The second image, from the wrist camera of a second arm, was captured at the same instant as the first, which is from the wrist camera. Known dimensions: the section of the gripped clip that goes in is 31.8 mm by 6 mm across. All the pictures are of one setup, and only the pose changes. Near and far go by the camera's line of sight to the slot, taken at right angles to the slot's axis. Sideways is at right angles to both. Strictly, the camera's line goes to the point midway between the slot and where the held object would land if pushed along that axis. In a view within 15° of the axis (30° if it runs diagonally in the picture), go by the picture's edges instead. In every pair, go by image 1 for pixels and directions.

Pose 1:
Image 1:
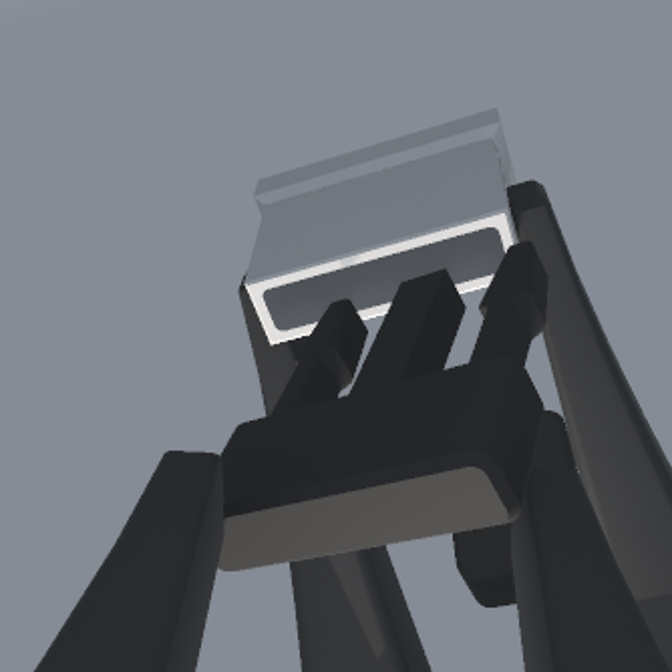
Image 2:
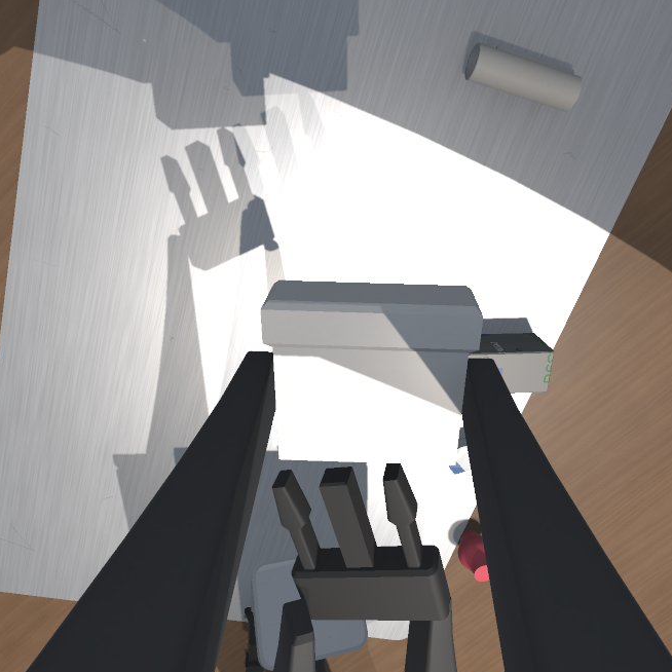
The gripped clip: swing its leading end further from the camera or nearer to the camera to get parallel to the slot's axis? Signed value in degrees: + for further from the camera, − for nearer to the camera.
6

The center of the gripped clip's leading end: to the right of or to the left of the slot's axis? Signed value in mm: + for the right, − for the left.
6.5

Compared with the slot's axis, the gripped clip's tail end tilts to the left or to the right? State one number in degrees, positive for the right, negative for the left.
-14

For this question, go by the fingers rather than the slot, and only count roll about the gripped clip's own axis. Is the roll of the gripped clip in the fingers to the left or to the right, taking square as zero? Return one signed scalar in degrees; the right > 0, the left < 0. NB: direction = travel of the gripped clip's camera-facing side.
-30

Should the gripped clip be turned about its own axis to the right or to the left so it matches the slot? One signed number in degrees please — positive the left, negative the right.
-10

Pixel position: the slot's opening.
(383, 280)

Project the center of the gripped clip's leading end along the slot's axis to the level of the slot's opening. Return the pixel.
(433, 266)

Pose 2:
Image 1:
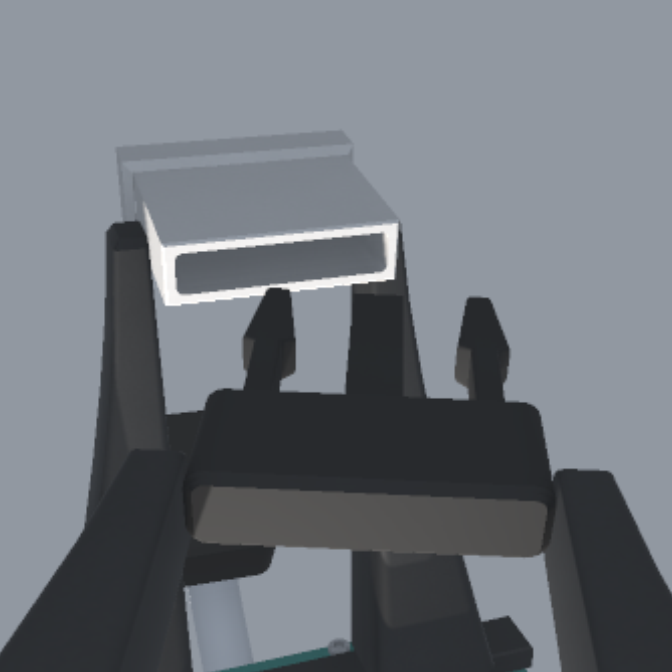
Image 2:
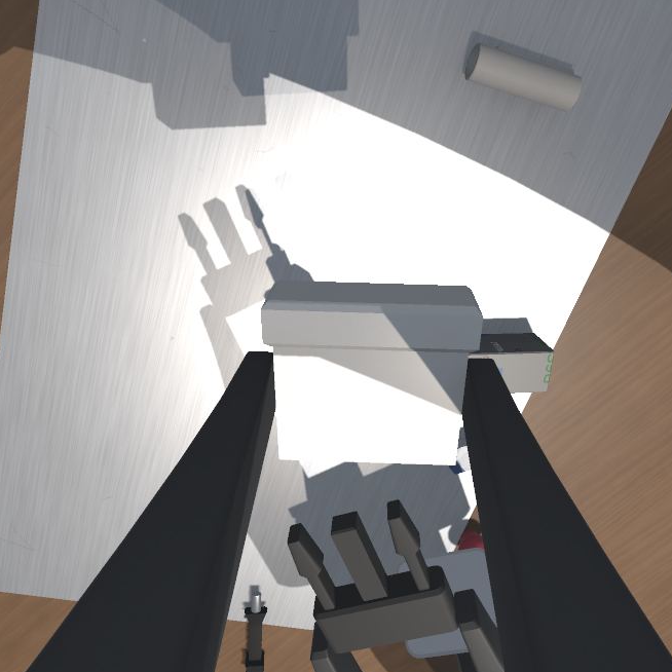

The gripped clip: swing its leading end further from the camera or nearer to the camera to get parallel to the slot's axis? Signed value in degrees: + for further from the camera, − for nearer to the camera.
-11

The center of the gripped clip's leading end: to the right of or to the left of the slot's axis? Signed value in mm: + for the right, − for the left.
7.1

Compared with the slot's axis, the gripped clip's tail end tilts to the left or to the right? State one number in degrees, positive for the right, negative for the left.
-17

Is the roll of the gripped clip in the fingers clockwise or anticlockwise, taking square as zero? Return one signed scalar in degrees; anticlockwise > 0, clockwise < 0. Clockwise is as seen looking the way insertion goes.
0

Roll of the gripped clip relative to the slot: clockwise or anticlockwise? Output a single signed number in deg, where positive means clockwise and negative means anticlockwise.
-1

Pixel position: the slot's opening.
(284, 263)

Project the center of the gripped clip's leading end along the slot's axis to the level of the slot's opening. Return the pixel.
(320, 228)

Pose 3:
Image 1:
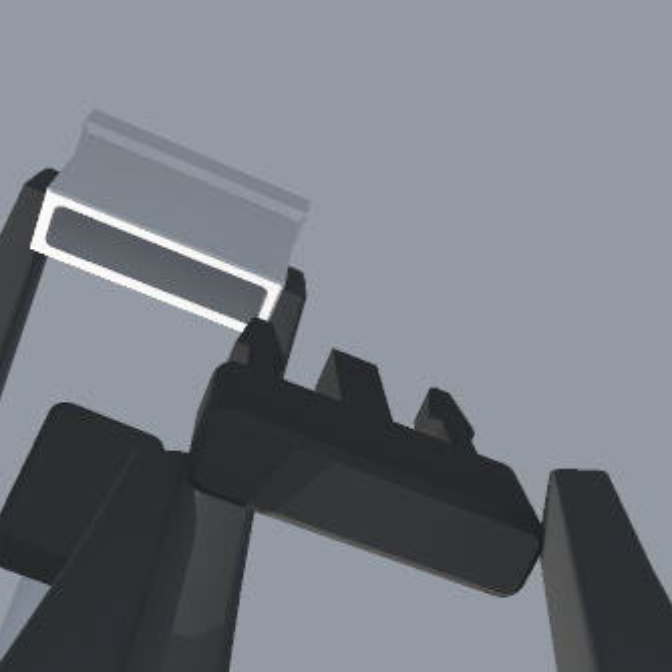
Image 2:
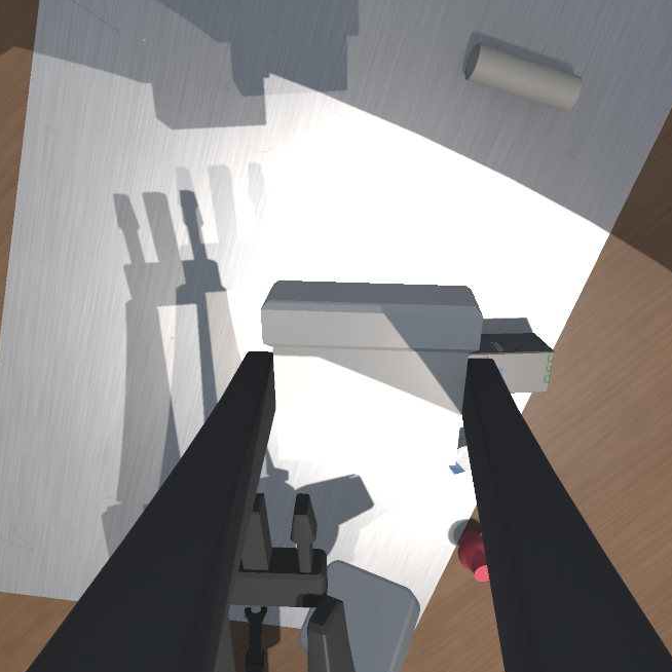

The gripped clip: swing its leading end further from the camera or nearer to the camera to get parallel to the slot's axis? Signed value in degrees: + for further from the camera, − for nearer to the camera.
-11

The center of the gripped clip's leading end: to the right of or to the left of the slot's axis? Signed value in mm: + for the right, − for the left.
28.5

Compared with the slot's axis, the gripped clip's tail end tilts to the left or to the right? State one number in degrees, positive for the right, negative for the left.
2

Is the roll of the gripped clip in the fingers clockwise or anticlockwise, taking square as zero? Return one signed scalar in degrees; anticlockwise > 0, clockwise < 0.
-21

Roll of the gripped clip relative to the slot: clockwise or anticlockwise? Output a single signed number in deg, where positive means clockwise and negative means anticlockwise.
0

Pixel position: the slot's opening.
(158, 267)

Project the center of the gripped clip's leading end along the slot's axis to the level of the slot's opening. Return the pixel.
(348, 307)

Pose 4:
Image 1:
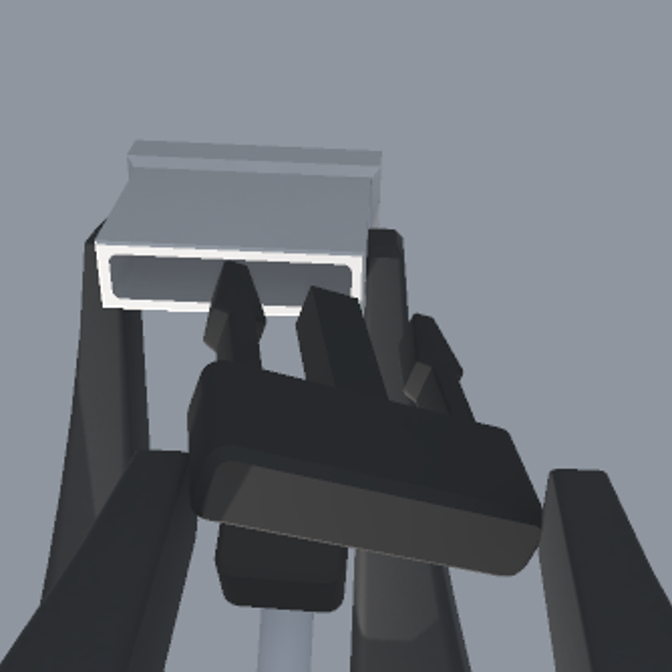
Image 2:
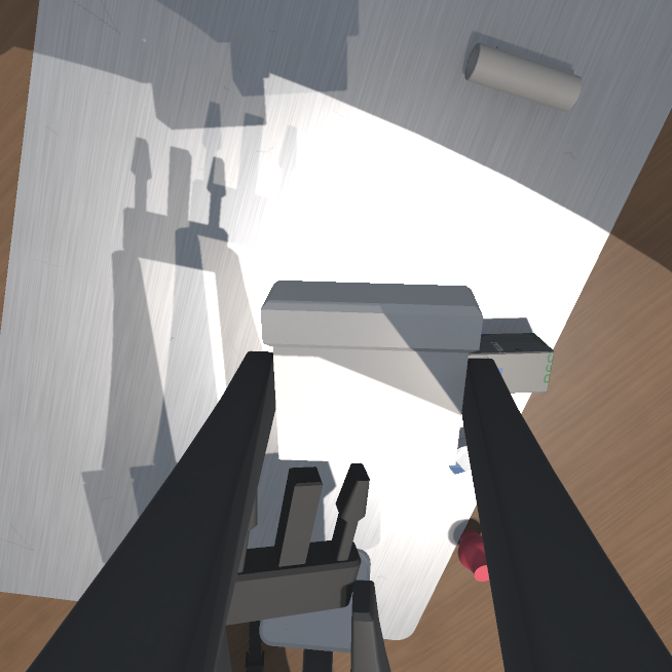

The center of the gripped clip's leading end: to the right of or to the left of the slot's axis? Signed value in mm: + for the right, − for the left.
12.8

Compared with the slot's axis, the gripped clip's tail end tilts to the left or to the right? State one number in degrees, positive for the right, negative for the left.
11

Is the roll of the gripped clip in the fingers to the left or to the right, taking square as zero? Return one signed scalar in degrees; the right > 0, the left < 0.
20

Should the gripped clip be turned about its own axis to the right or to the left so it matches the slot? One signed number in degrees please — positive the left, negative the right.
20

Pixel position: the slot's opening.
(231, 281)

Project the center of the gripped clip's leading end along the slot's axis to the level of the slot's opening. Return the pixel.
(329, 279)
